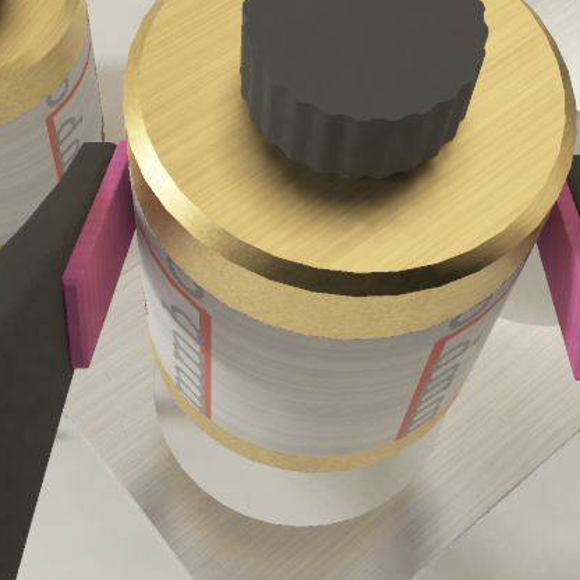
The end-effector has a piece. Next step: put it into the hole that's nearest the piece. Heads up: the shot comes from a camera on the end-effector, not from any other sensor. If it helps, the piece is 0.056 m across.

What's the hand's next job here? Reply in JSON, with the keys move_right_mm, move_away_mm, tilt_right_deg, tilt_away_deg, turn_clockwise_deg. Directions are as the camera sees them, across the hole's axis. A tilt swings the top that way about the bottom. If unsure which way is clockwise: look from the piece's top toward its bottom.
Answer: {"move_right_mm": 0.0, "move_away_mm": 0.4, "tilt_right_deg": 0, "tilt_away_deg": 0, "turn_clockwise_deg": 0}
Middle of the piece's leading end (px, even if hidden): (313, 316)
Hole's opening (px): (302, 377)
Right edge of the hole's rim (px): (447, 402)
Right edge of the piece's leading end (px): (461, 342)
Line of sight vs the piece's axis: 25°
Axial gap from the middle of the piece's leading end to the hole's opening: 29 mm
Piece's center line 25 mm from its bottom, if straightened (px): (325, 248)
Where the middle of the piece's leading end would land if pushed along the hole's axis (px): (302, 379)
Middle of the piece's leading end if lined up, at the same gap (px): (313, 313)
